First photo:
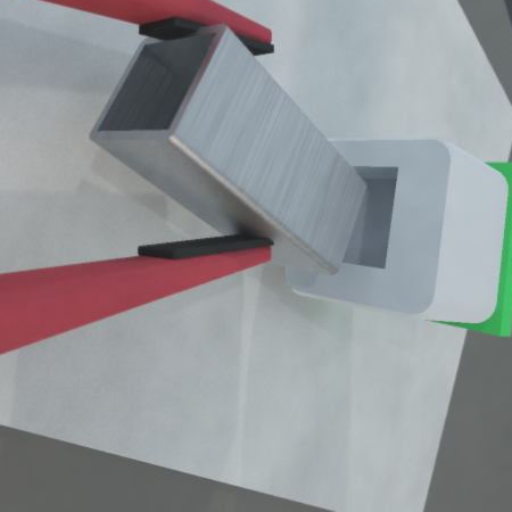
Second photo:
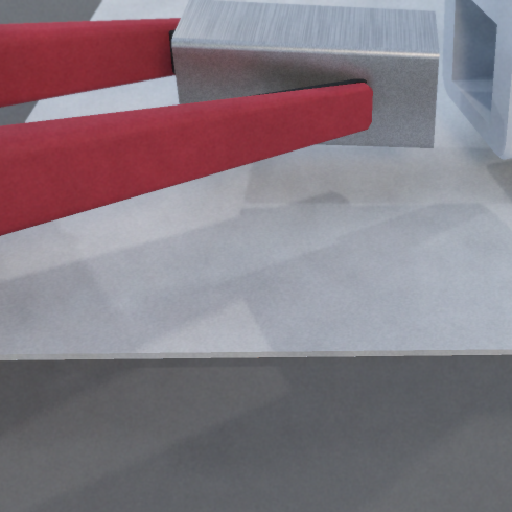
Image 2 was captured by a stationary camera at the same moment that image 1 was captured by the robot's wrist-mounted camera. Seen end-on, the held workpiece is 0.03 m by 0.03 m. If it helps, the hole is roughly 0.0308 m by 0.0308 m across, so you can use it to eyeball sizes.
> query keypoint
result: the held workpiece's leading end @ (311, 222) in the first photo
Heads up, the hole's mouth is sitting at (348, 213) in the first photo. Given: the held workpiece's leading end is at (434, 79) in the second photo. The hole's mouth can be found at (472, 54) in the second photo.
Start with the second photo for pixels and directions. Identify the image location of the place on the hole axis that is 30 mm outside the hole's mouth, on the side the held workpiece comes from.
(374, 67)
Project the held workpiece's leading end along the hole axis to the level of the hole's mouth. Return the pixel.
(479, 73)
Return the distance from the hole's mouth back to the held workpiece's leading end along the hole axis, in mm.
14.0
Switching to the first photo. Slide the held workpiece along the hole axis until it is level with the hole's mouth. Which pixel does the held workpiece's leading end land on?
(337, 229)
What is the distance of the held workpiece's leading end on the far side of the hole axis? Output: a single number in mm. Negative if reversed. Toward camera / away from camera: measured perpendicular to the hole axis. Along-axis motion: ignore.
2.7
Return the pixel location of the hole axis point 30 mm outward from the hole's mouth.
(289, 195)
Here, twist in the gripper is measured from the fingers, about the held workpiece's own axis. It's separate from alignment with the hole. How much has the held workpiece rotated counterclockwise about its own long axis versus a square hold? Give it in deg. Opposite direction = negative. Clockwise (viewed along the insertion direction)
-3
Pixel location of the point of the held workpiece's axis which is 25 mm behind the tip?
(265, 181)
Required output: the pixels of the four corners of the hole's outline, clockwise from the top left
(317, 165), (398, 167), (384, 269), (303, 256)
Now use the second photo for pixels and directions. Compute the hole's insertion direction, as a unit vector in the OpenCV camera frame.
[0.93, -0.19, 0.32]
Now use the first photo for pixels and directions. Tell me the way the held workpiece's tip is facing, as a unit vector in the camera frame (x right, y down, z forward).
[0.54, 0.51, 0.67]
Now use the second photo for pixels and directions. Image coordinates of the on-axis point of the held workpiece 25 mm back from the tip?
(346, 75)
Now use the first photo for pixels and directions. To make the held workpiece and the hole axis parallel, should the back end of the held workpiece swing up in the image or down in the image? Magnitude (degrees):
18° down
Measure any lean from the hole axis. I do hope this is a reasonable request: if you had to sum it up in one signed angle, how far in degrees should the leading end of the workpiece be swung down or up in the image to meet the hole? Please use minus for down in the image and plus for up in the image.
+18°
